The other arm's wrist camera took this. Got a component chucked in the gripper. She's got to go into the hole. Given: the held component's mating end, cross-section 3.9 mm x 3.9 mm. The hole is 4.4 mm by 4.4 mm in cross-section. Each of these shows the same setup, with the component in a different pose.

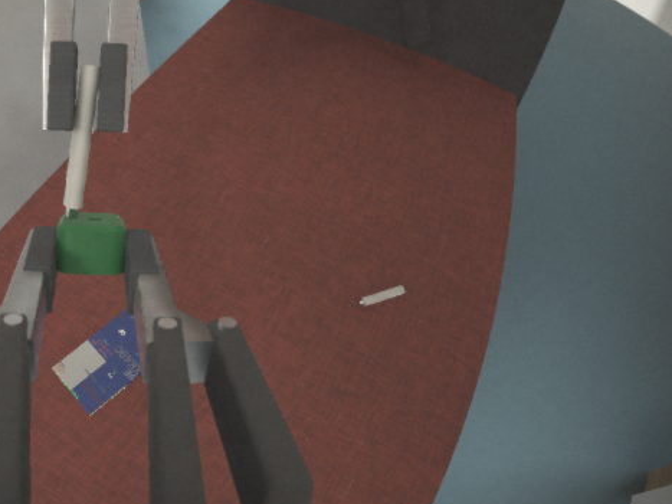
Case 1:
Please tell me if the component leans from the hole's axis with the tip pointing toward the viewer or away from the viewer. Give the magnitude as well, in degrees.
away, 8°

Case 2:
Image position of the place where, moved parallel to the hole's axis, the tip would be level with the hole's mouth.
(71,218)

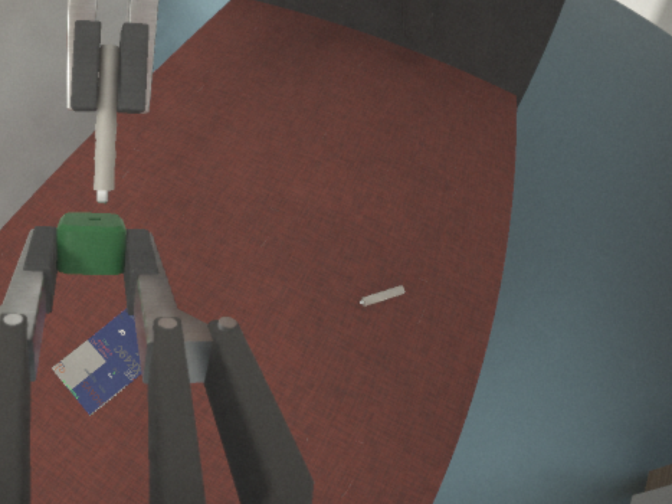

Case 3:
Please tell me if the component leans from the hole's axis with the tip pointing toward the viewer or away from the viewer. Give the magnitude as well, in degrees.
0°

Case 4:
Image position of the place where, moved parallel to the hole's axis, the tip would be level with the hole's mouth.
(102,222)

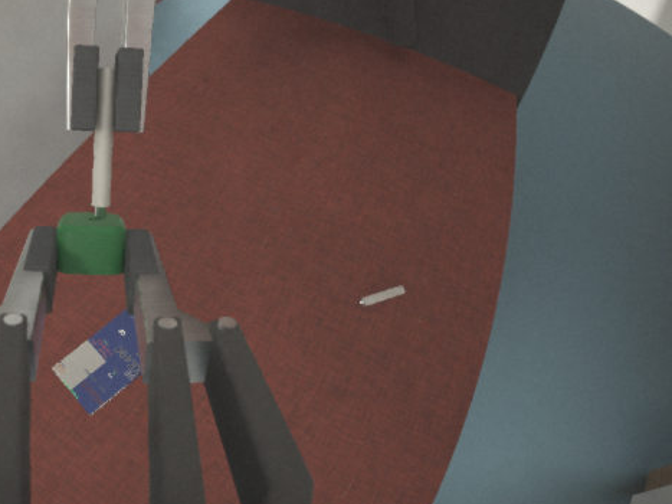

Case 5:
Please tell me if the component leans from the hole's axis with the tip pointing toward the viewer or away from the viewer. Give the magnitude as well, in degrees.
0°

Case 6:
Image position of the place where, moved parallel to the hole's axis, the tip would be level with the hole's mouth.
(100,218)

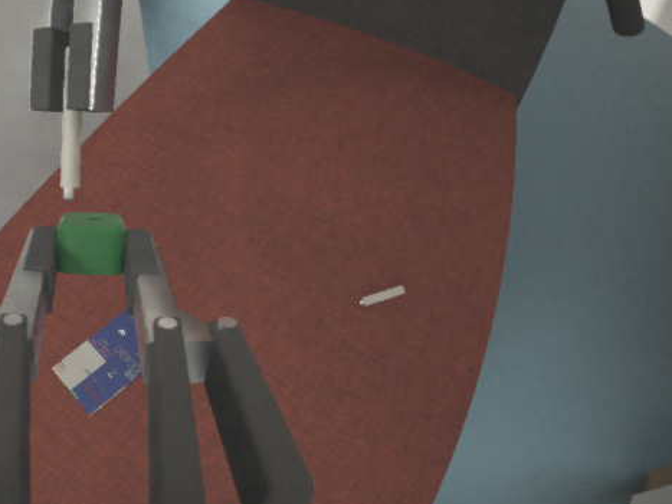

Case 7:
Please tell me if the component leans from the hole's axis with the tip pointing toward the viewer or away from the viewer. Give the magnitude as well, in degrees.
0°

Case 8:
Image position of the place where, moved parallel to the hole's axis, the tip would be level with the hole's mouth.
(69,218)

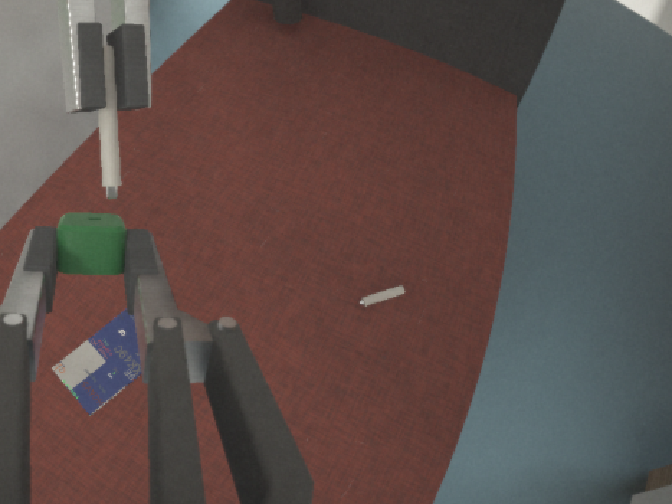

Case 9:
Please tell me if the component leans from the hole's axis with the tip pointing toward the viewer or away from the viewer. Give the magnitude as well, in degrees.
toward, 1°

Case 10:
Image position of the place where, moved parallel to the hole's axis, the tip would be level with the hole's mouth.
(111,220)
